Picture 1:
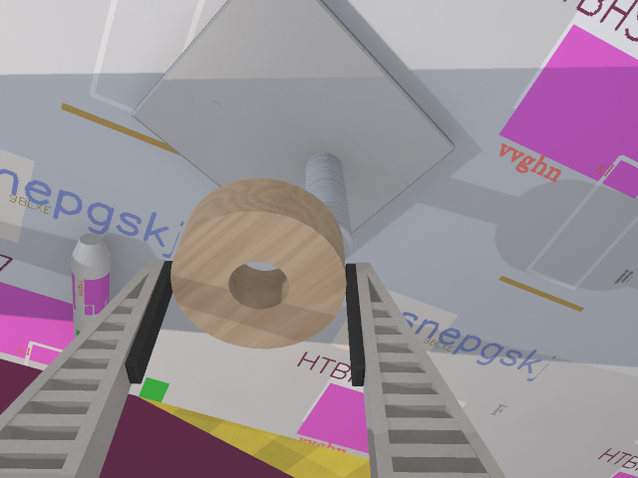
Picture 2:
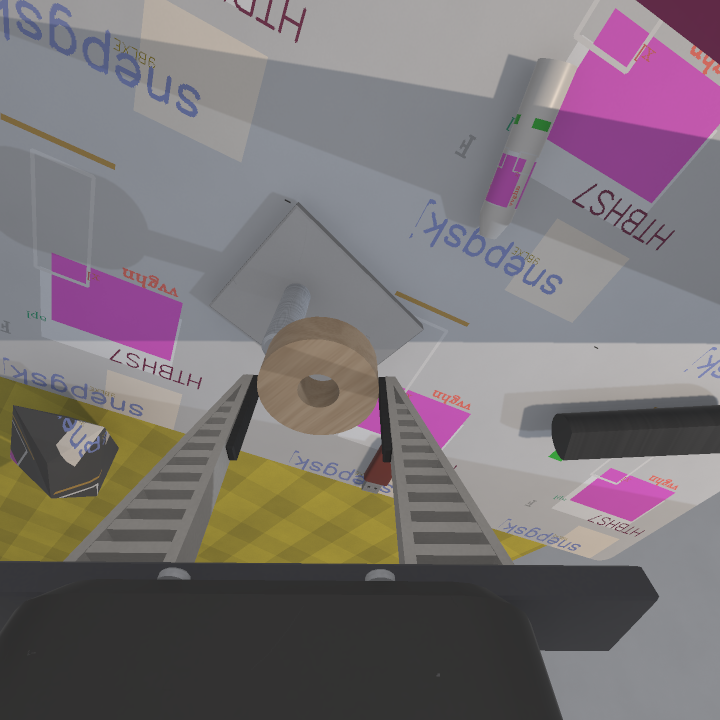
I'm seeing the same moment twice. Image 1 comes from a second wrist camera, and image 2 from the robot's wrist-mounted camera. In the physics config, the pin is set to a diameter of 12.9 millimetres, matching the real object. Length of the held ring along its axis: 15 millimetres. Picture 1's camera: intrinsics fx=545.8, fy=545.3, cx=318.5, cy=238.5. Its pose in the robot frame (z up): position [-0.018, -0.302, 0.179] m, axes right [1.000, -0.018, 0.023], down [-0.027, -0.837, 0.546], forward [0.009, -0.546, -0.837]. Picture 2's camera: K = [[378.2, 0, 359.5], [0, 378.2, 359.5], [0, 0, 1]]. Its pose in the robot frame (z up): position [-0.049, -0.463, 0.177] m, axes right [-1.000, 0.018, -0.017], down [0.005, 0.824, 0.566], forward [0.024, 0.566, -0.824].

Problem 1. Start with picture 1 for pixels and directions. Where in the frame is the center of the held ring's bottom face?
(264, 248)
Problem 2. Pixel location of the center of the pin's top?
(329, 247)
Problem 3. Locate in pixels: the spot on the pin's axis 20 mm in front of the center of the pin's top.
(332, 293)
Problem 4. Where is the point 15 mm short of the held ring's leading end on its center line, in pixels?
(259, 284)
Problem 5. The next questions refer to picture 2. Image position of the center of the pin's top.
(277, 349)
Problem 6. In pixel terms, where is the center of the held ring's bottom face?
(322, 365)
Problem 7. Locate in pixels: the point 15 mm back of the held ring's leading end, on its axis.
(318, 390)
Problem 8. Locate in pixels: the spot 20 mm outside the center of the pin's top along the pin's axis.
(266, 381)
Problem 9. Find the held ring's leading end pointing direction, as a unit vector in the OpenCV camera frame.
[0.00, -0.56, 0.83]
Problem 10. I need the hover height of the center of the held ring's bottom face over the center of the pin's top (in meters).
0.0053 m
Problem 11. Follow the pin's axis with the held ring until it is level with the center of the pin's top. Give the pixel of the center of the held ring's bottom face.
(323, 357)
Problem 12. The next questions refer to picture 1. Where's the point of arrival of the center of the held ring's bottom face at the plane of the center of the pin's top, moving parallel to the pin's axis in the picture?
(265, 237)
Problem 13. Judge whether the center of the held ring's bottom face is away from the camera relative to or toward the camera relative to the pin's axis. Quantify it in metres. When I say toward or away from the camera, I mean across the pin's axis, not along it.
Toward, 0.0029 m
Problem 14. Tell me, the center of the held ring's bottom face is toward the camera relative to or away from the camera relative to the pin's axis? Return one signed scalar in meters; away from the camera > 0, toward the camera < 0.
-0.0029
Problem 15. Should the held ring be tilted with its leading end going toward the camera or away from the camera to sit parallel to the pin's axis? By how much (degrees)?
Away, 1°
